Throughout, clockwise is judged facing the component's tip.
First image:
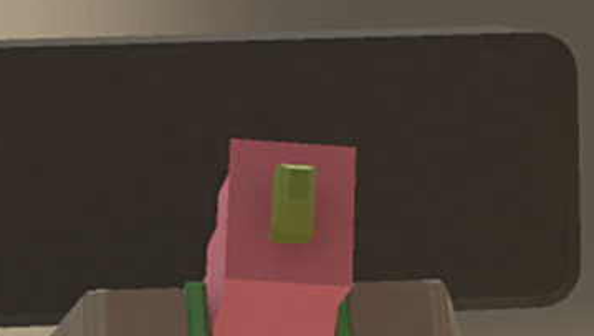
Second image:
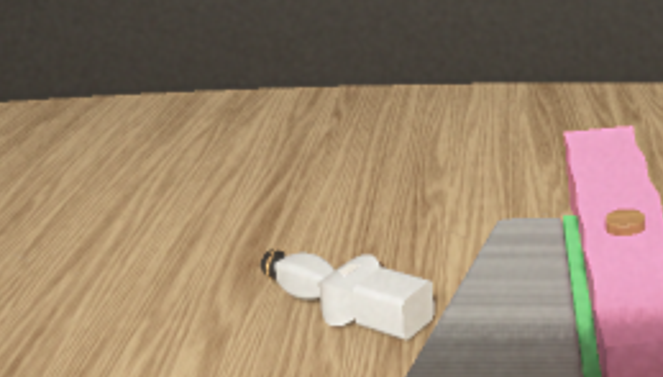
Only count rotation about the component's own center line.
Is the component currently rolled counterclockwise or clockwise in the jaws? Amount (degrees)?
Clockwise, 5.9°
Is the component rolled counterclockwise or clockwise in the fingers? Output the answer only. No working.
Clockwise
